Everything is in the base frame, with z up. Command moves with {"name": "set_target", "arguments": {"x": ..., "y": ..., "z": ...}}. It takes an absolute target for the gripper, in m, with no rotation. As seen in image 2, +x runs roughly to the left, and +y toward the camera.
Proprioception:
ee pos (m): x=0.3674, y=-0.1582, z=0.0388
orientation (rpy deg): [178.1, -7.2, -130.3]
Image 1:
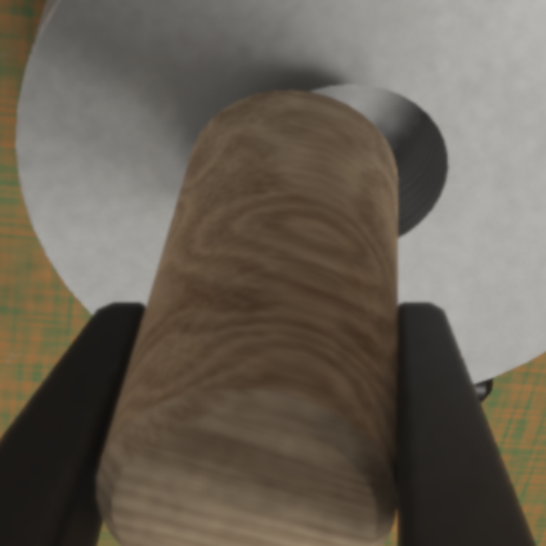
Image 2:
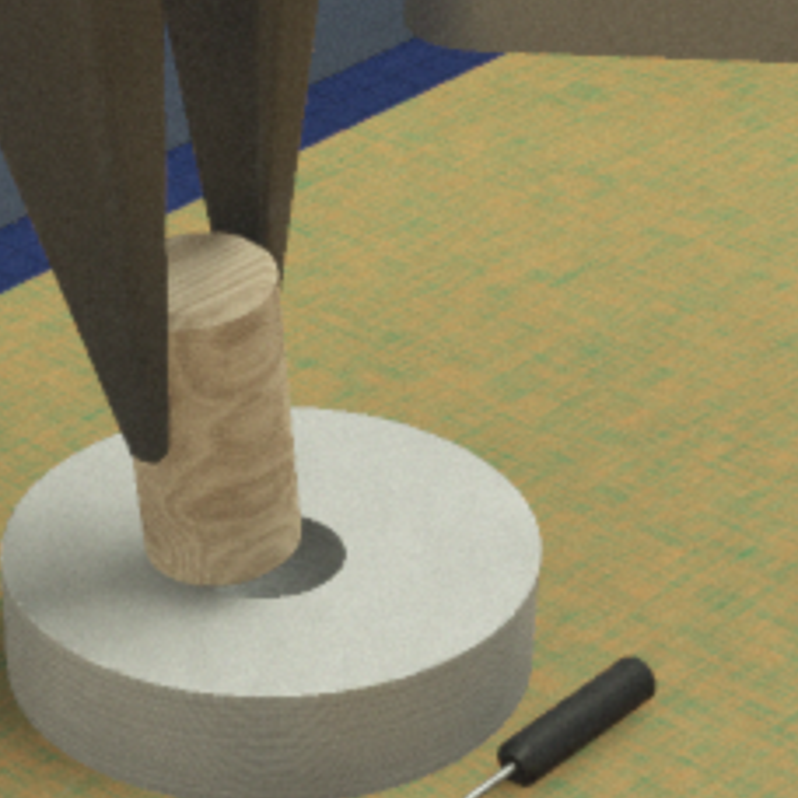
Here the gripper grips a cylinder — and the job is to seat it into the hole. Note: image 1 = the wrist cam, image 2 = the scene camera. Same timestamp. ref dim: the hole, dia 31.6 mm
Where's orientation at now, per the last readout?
[178.1, -7.2, -130.3]
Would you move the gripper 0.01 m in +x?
{"name": "set_target", "arguments": {"x": 0.3774, "y": -0.1582, "z": 0.0388}}
